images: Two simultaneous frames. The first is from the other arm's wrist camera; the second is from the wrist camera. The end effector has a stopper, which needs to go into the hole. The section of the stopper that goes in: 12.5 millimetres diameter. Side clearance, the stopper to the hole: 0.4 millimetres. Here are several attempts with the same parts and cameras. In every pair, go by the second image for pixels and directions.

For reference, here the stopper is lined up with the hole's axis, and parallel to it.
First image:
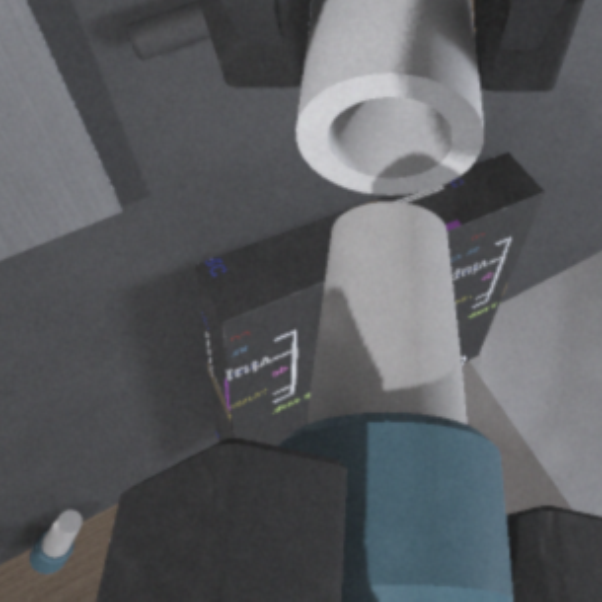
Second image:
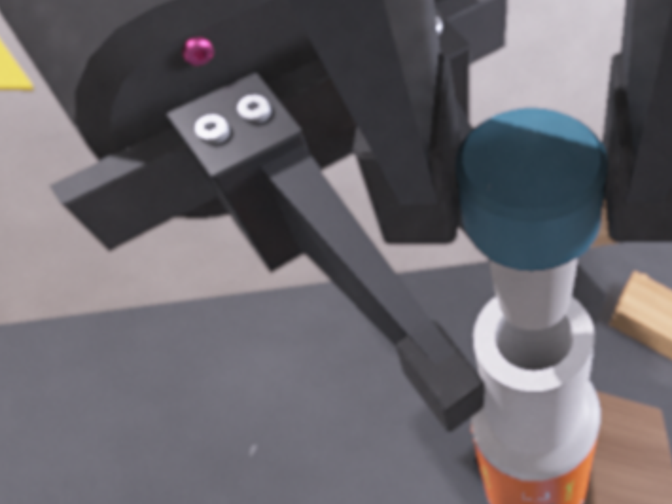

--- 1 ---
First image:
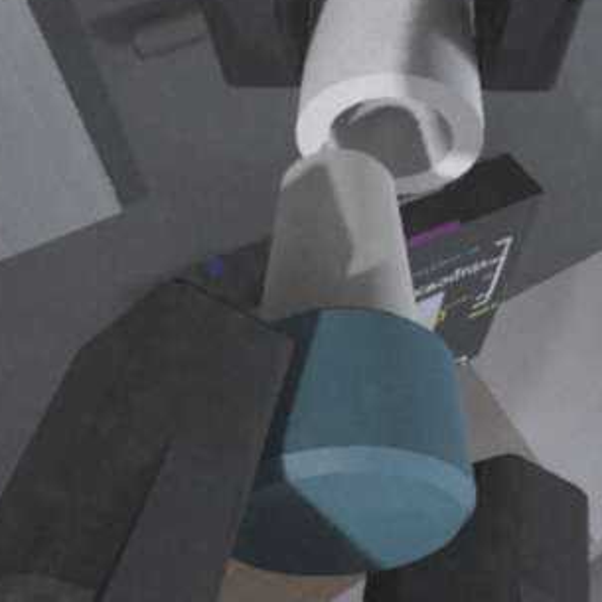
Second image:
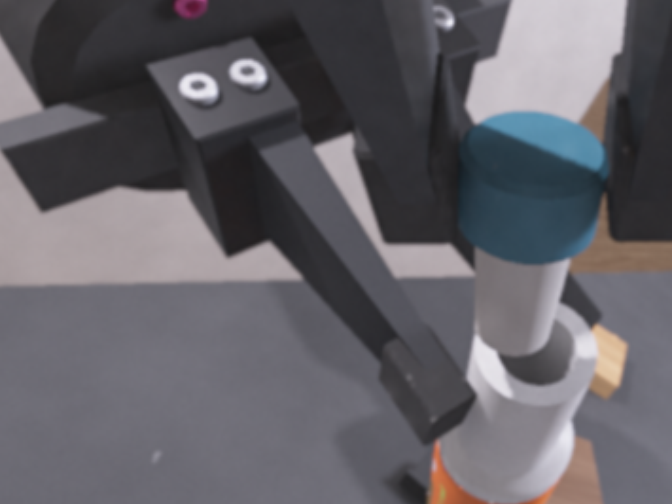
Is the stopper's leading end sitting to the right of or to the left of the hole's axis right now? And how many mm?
Left, 4.5 mm
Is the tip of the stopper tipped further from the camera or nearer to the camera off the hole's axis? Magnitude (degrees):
Nearer, 9.5°

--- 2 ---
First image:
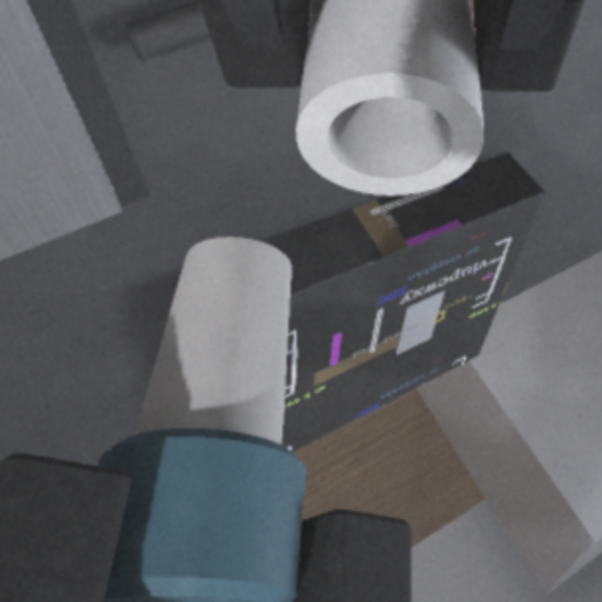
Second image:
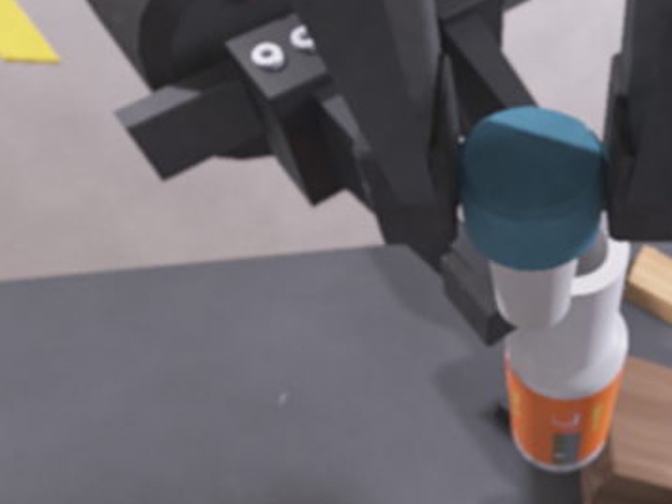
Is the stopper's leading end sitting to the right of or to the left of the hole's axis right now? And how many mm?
Left, 6.1 mm
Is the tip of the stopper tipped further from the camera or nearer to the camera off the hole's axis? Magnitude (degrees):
0.0°

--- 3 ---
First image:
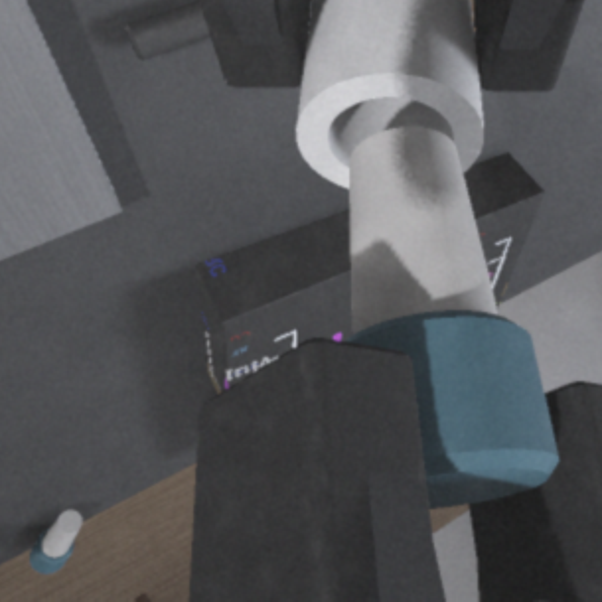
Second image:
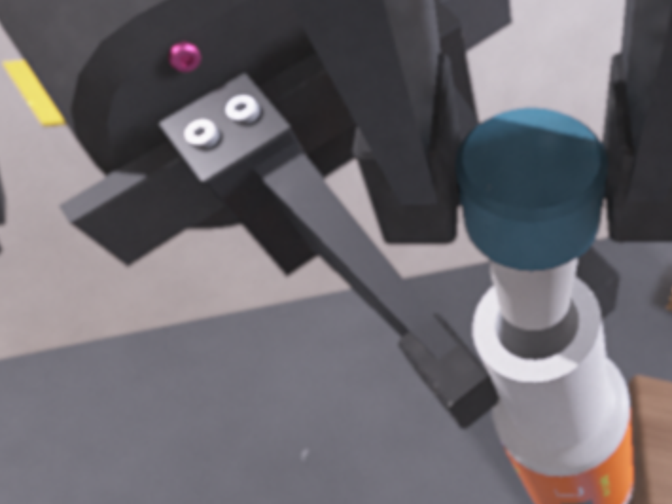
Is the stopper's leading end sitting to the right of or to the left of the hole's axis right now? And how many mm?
Right, 0.5 mm

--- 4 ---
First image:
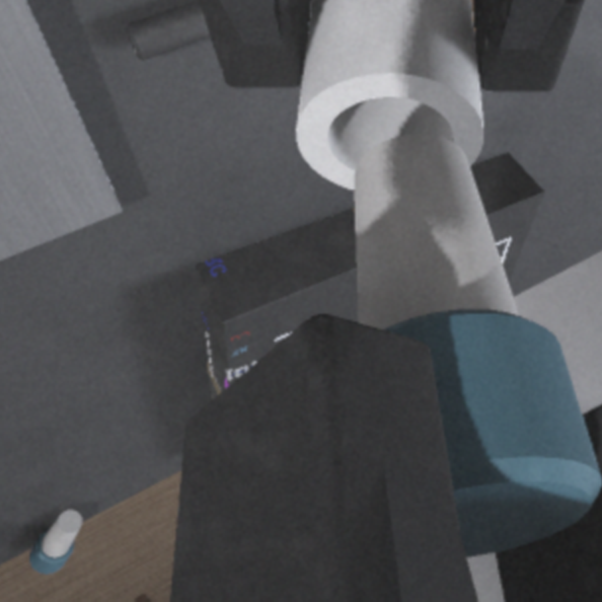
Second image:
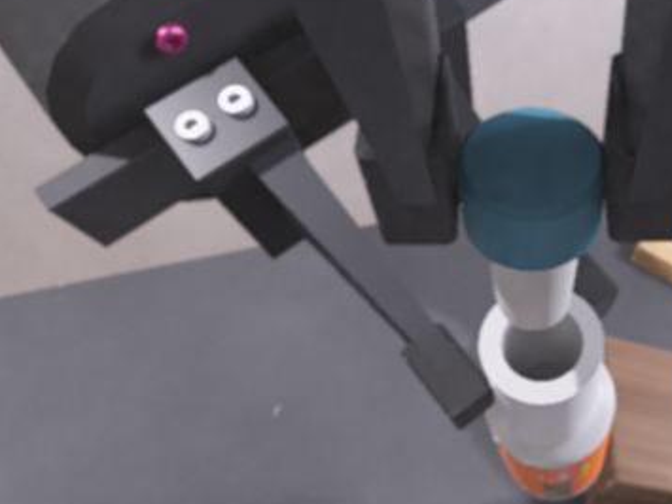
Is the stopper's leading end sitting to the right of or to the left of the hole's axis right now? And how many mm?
Left, 0.4 mm
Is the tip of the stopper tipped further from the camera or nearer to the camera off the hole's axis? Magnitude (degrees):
Nearer, 7.5°

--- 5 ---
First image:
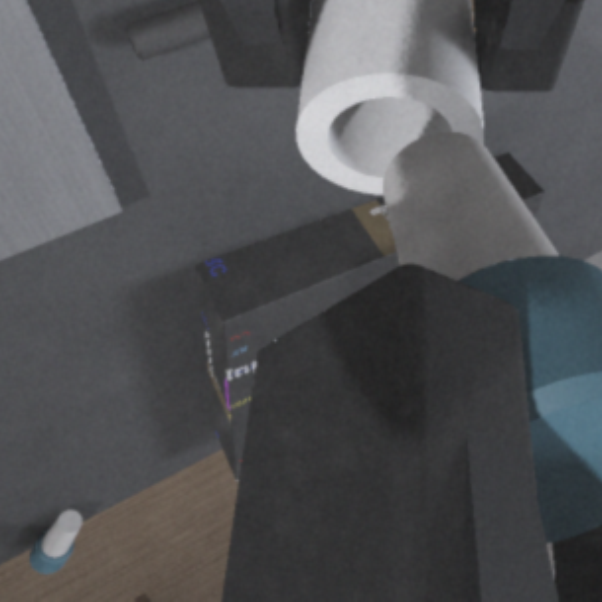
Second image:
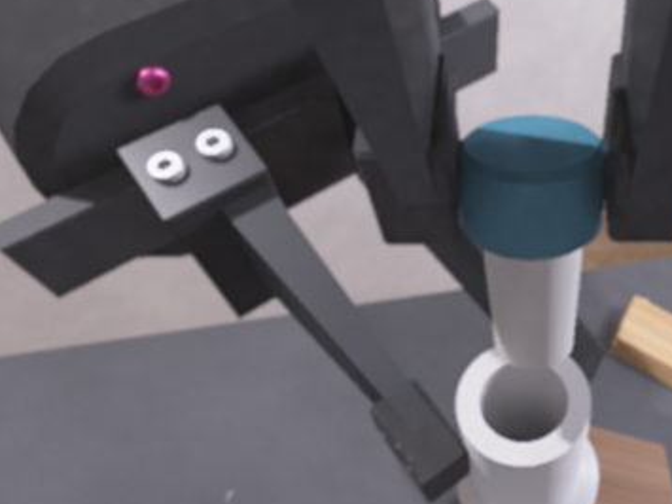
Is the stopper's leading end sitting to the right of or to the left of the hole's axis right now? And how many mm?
Right, 1.7 mm
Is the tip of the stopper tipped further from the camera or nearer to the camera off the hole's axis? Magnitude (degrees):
Nearer, 20.0°
